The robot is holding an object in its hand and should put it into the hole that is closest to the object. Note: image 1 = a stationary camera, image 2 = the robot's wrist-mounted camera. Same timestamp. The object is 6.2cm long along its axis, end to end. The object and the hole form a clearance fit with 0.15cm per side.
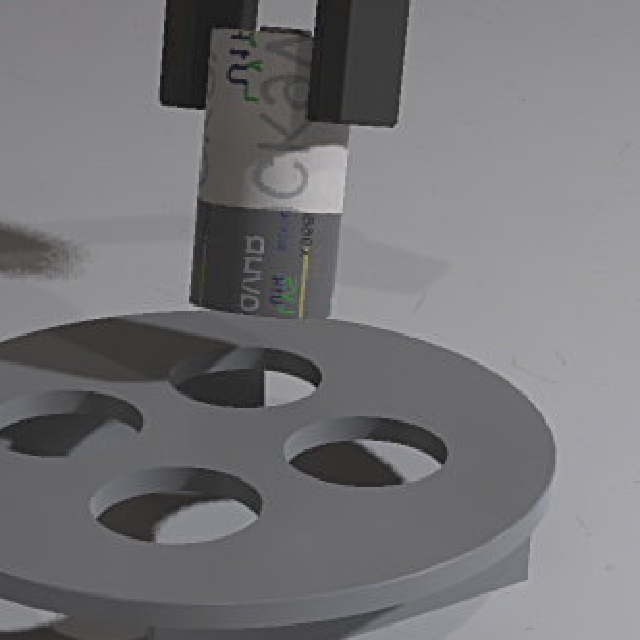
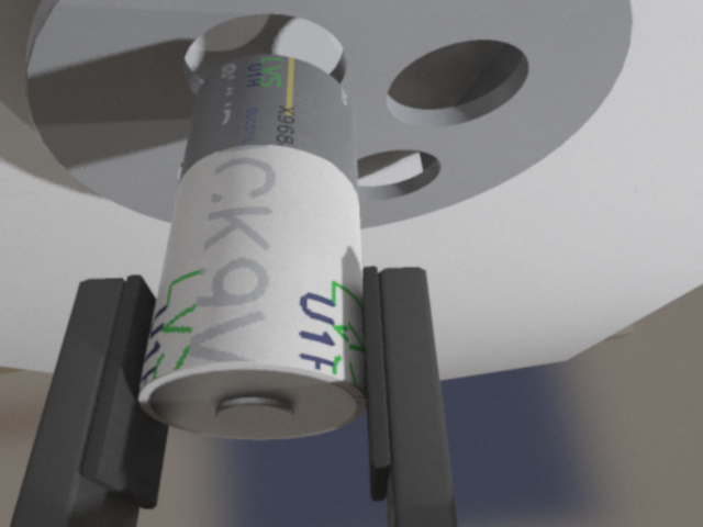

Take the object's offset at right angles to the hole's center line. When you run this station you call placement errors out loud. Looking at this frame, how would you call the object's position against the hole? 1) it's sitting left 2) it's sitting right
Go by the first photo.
2

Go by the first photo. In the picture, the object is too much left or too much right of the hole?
Too much right

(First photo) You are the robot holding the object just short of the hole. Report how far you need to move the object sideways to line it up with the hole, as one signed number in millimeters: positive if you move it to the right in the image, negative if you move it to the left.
-3 mm

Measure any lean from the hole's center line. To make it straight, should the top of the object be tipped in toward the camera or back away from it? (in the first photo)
It should be tipped 16.1 degrees in toward the camera.

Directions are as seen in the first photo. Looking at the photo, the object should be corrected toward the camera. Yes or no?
Yes

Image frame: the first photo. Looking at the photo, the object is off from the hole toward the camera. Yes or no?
No

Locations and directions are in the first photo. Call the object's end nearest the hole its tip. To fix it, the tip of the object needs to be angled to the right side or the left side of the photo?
It needs to be angled to the right side.

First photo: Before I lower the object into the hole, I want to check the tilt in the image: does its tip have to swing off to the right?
Yes
